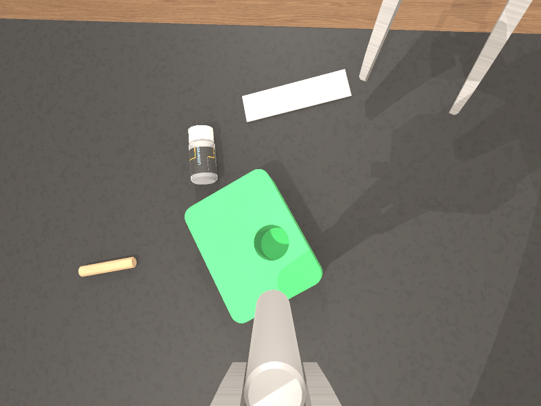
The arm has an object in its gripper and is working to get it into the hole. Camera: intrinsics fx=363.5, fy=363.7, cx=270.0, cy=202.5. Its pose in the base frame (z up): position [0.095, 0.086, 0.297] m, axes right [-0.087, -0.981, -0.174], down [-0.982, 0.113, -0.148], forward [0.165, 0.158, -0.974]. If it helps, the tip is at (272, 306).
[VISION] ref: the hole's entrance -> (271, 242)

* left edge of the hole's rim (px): (253, 242)
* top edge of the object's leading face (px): (272, 291)
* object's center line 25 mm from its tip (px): (273, 318)
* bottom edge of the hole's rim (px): (271, 260)
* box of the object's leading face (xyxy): [258, 291, 287, 320]
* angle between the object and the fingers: 0°
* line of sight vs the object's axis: 16°
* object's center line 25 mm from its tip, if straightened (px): (265, 311)
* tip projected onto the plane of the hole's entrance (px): (279, 300)
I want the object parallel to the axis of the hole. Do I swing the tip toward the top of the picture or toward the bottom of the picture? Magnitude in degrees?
9° down
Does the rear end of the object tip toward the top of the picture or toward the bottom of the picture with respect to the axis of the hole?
down
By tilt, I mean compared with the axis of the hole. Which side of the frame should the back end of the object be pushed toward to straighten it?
Left
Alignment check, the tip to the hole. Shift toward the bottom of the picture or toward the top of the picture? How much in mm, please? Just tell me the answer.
42 mm up
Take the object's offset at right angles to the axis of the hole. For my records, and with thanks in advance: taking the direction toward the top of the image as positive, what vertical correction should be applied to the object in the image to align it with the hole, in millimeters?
+42 mm
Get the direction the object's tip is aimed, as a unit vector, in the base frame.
[0.16, 0.16, -0.97]
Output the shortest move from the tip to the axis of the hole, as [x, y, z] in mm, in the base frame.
[42.3, 2.5, 0.0]
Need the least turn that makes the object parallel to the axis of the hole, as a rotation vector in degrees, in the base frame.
[-9, 10, 0]
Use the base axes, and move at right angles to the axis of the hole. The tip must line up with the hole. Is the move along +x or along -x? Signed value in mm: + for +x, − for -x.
42
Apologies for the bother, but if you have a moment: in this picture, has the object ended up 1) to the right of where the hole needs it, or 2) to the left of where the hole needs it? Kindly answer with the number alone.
1
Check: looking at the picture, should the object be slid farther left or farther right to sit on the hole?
Farther left
